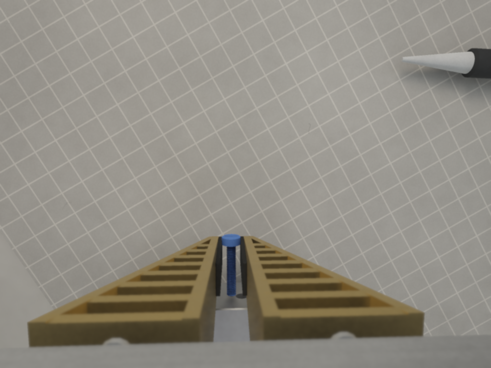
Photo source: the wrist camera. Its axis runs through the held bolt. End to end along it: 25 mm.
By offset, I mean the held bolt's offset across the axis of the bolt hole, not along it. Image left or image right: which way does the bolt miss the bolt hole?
Image left
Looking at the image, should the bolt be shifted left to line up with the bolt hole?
No
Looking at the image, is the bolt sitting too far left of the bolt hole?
Yes
